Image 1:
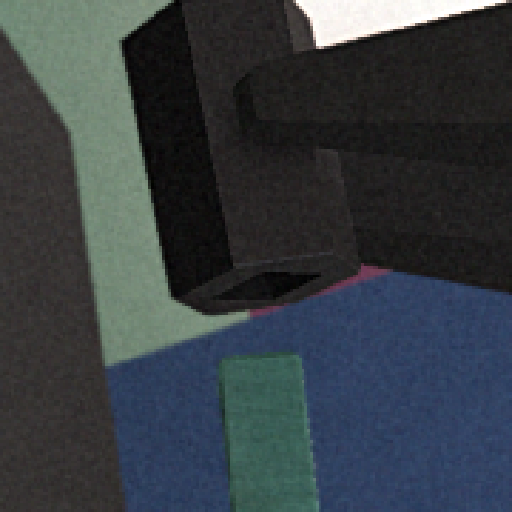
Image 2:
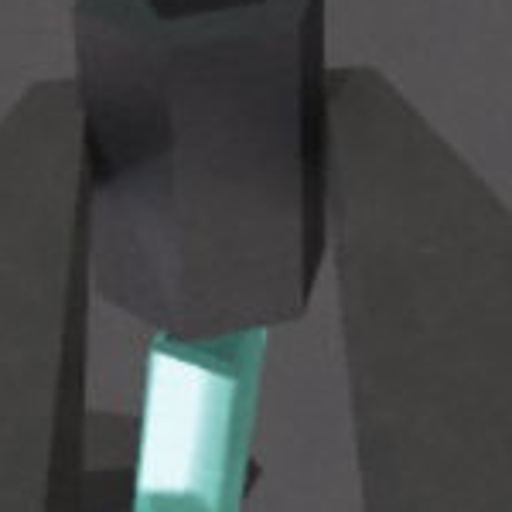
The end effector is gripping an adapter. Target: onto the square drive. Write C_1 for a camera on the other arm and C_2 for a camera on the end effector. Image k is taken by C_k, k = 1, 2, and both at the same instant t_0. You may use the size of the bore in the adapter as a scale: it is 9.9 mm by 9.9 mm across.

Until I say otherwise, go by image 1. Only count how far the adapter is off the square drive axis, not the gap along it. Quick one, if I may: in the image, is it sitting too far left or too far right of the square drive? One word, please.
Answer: right

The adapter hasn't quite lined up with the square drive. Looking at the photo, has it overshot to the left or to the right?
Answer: It has overshot to the right.

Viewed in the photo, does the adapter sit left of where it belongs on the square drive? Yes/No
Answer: No

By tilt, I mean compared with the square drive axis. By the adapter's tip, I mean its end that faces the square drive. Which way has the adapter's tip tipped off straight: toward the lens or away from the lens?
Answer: Away from the lens, by 10°.

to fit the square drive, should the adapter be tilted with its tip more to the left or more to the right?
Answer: left

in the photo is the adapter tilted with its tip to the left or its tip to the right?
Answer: right
